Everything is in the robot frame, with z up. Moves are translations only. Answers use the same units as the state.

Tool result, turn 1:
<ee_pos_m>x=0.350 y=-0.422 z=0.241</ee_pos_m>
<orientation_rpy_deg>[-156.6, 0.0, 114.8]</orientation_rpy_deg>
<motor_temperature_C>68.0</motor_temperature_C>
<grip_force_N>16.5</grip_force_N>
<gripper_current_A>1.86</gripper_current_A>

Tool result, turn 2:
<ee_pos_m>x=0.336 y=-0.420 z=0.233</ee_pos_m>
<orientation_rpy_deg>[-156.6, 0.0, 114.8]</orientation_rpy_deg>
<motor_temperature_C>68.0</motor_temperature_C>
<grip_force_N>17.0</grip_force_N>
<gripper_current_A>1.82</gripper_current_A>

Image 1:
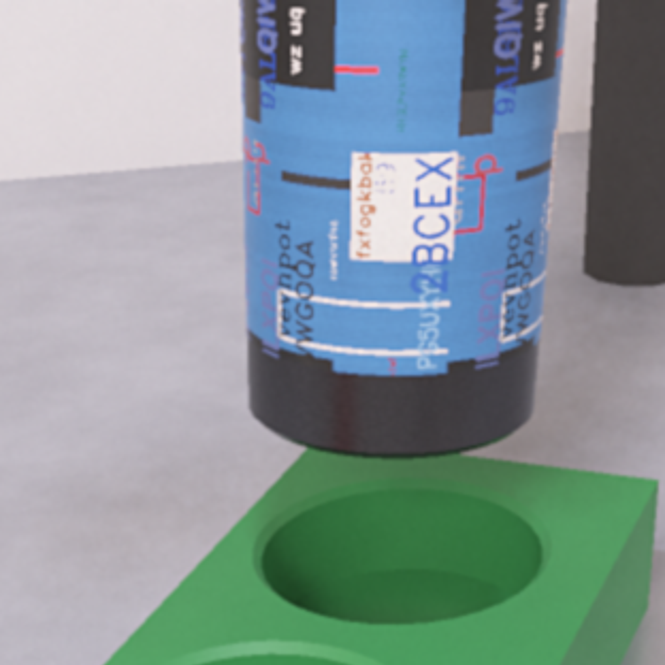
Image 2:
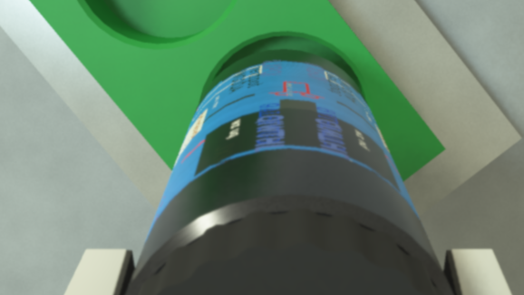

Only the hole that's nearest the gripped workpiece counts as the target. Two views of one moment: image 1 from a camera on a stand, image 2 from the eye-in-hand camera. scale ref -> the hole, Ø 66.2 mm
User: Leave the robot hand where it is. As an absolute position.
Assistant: x=0.336 y=-0.420 z=0.233
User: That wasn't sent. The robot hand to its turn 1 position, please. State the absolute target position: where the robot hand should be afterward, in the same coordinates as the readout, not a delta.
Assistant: x=0.350 y=-0.422 z=0.241
